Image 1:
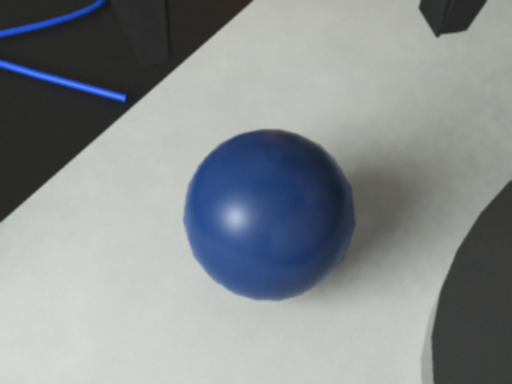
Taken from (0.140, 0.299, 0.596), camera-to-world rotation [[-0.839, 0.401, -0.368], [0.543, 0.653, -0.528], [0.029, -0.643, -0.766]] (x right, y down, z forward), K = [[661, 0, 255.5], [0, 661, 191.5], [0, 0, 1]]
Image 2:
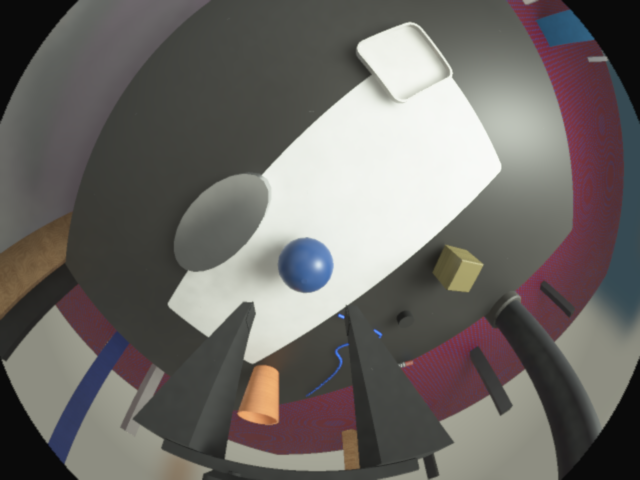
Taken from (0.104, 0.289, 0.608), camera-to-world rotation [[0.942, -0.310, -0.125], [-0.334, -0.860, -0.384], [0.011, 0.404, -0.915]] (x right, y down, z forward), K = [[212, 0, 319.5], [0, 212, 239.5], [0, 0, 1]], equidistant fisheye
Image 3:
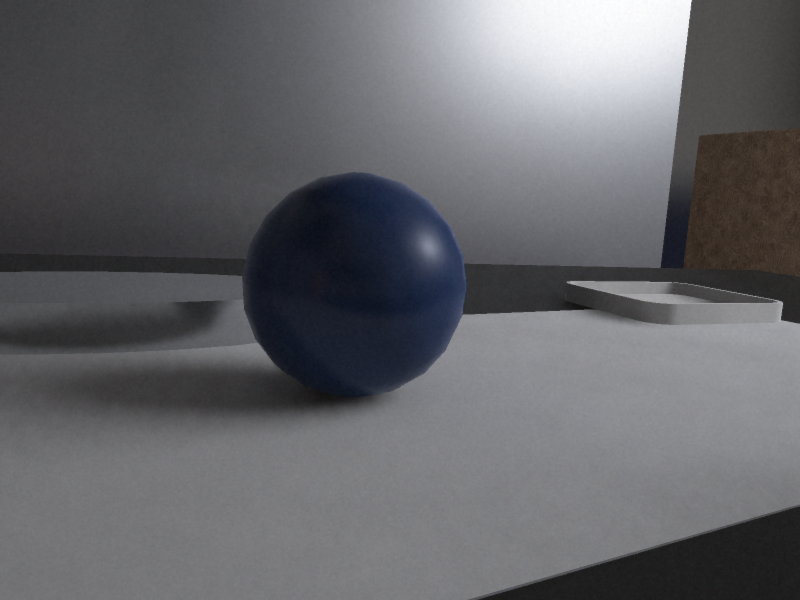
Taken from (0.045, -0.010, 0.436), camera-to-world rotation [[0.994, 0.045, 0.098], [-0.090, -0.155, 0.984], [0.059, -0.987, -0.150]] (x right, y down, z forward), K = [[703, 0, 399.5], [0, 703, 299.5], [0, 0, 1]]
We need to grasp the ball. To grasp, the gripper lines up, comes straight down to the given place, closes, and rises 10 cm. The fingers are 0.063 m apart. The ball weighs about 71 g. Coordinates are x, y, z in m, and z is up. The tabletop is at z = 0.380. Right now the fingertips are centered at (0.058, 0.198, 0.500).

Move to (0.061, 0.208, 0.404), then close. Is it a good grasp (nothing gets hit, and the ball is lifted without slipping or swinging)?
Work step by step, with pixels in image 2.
Open fingertips: (276, 239) and (335, 241)
Their height above the table: 0.024 m
Way in: clear.
The fingers overlap it by 0.028 m from their tips.
They meet a corner or a slope.
That's too steep for friction to hold.
Answer: No.
